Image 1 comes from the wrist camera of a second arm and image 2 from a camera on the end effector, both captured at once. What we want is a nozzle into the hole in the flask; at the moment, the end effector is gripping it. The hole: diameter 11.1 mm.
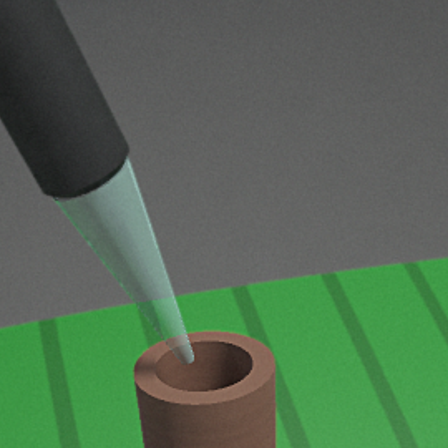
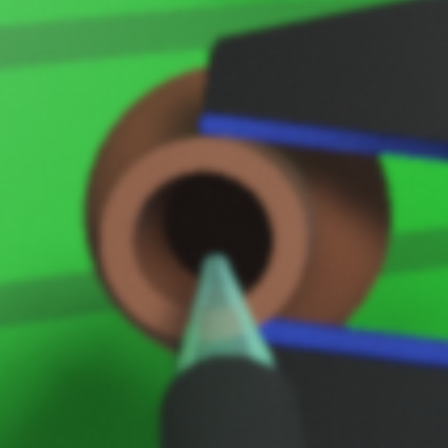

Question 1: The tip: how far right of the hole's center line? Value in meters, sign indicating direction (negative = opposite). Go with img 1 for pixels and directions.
-0.0017
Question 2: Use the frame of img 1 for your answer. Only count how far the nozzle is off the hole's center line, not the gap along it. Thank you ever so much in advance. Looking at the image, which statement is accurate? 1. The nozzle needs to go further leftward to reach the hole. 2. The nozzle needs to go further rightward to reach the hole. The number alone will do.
2
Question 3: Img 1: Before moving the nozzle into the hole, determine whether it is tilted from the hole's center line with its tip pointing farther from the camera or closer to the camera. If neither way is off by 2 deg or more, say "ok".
farther
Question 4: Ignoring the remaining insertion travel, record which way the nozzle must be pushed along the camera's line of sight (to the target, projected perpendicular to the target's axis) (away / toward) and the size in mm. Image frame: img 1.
Away, 1.2 mm
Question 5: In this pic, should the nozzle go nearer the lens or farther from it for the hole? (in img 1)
Farther
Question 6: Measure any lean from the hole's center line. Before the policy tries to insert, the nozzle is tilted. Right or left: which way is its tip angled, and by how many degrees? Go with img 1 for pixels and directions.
Right, 18 degrees
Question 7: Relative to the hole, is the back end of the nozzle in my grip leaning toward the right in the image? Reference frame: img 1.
No
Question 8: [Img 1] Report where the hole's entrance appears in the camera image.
[203, 364]
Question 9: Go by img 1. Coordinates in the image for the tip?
[187, 359]
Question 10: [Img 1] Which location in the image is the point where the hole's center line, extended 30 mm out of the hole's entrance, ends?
[182, 98]
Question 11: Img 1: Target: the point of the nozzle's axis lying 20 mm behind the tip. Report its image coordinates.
[108, 211]
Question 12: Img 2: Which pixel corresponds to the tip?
[215, 265]
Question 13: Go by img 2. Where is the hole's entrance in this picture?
[203, 240]
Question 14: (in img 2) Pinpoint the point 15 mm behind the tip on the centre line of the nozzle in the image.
[222, 348]
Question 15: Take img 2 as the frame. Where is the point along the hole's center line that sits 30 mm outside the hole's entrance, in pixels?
[163, 270]
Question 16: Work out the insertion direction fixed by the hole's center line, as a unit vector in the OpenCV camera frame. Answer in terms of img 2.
[0.07, -0.26, 0.96]
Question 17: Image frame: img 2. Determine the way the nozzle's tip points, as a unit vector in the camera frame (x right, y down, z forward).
[-0.04, -0.56, 0.83]
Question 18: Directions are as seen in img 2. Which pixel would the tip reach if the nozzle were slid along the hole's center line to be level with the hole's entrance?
[216, 263]
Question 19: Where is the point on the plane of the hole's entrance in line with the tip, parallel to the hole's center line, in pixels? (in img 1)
[188, 371]
